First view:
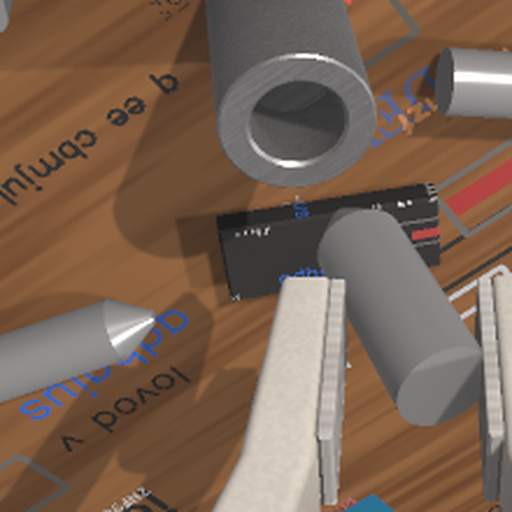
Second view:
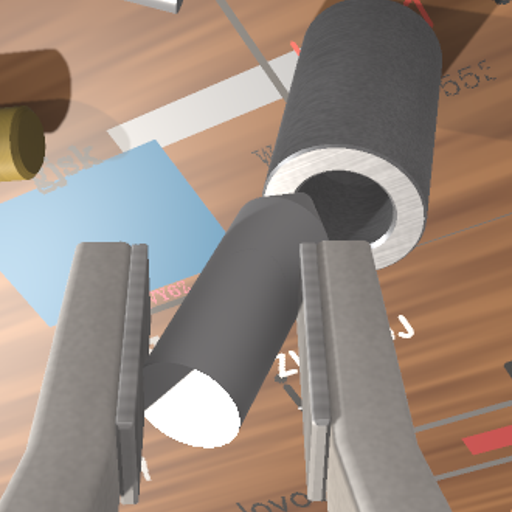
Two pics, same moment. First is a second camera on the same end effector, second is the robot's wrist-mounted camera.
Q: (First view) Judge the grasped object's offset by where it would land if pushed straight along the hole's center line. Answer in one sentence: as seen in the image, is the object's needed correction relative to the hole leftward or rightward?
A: Its needed correction is leftward.
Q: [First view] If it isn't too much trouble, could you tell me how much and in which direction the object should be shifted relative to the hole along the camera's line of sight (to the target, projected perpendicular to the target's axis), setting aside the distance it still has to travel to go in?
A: 10.3 mm toward the camera
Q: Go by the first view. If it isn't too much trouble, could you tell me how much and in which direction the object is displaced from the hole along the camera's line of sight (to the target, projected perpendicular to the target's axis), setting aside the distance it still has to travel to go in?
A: 10.3 mm away from the camera
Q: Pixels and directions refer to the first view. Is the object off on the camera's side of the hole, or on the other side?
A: the other side
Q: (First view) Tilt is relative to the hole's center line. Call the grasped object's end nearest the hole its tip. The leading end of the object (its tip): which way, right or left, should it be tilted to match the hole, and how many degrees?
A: Right, 12°
